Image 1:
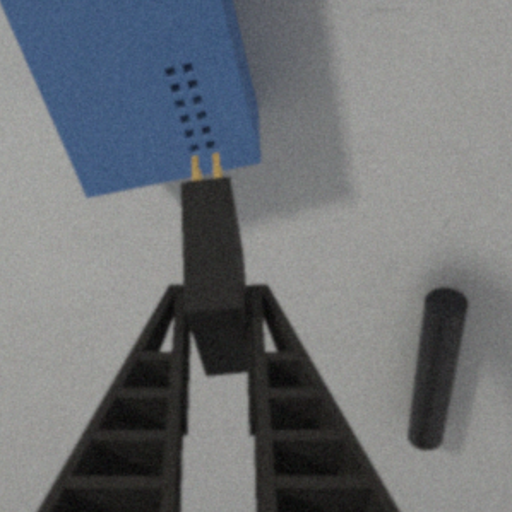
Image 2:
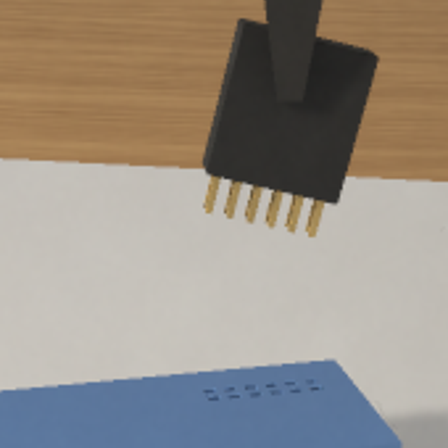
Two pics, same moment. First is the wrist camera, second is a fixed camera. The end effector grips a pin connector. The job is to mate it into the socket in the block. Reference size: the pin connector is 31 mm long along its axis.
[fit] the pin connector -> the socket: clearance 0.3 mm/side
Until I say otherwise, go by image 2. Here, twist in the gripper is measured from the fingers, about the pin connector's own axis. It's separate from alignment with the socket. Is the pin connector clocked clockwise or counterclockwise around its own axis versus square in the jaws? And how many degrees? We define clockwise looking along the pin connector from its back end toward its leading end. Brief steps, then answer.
Across its leading end, its midline runs from x=204, y=209 to x=313, y=234
Square in the fingers, that would run from x=204, y=208 to x=313, y=236
So it's rolled about 7° counterclockwise
Answer: Counterclockwise, 7 degrees
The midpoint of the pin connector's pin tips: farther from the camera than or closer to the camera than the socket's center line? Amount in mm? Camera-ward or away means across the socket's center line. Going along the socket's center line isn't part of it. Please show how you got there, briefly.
Image 2: leading end at x=259, y=222, socket at x=263, y=389
Image 1: leading end at x=212, y=189, socket at x=191, y=110
Let g be the gap along the axis, d the offset away from image 2's camera, and s the offset to the right in image 2
s ≈ -0.3 mm
In image 2 it looks 27.4 mm out along the axis: 0.93 g + 0.36 d = 27.4
In image 1 it looks 4.5 mm across the axis (right is positive): 0.99 d + 0.1 s = 4.5
Solving: g = 27.7 mm, d = 4.6 mm
Answer: Farther, 4.6 mm
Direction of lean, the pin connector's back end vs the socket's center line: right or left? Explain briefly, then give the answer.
Leading end at x=259, y=222
10 mm back along its center line: x=274, y=163
If it were straight, that would be at x=258, y=162
The difference has a component of 16.7 px right
At about 6.19 px/mm, that's 16.7 / 6.19 = 2.7 mm
Its back end leans asin(2.7 / 10) = 16° that way, so its leading end points left
Answer: Right
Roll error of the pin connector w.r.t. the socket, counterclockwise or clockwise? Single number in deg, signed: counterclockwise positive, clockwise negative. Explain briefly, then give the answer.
Across its leading end, its midline runs from x=204, y=209 to x=313, y=234
Matched to the socket, that would run from x=205, y=211 to x=311, y=233
So it's rolled about 6° clockwise
Answer: -6
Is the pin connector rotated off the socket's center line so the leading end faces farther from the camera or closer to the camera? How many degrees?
Closer, 3 degrees
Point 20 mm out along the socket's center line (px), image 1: x=187, y=167
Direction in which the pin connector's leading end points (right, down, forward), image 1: [-0.05, -0.87, 0.49]
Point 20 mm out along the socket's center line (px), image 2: x=261, y=274
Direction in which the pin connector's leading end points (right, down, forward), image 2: [-0.24, 0.92, 0.32]
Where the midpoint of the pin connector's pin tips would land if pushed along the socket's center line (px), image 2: x=261, y=379
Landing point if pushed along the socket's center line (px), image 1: x=214, y=108
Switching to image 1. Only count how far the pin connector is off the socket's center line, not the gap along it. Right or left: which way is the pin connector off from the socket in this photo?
It's off to the right.
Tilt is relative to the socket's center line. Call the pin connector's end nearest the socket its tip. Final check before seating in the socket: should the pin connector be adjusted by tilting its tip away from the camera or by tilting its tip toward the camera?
It should be adjusted by tilting its tip 15° away from the camera.
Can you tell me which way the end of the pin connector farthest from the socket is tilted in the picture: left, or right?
Right
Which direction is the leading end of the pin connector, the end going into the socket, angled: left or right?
left
